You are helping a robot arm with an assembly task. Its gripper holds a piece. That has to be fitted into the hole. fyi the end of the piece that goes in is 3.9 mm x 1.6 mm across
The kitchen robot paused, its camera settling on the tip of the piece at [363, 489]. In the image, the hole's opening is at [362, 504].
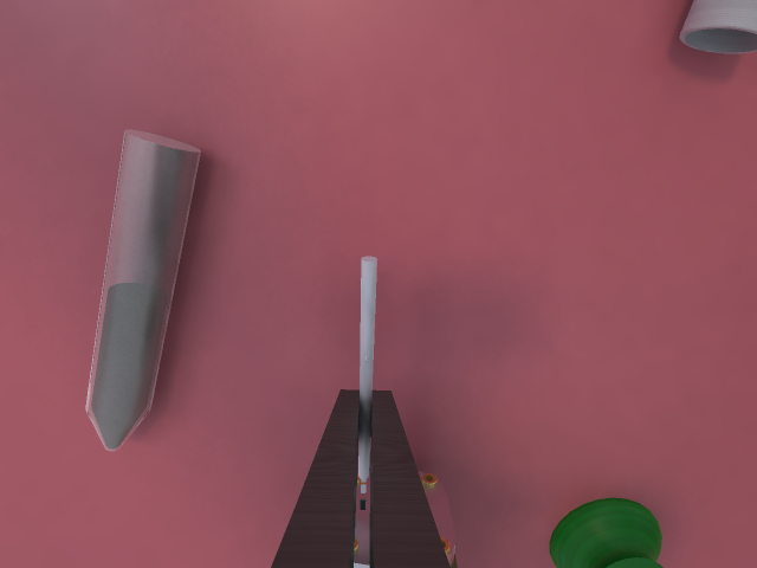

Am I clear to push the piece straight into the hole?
Yes. It's lined up and straight, so slide it straight in.
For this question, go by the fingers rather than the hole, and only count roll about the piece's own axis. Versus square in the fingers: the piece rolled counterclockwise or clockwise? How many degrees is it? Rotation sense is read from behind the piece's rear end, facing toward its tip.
Hard to tell from this view: probably between 24.0 degrees clockwise and 6.0 degrees counterclockwise. A closer look or another angle would help.
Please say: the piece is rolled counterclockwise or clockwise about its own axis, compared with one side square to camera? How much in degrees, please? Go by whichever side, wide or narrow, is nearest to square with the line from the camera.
Unclear from this view: probably between 6.0 degrees clockwise and 24.0 degrees counterclockwise. I'd look again from closer, or from another side.
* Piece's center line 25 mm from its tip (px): [365, 424]
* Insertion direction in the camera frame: [-0.03, 0.95, 0.31]
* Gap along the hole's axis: 6.0 mm
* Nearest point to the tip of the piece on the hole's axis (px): [363, 489]
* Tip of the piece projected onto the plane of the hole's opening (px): [363, 504]
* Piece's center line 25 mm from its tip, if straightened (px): [365, 424]
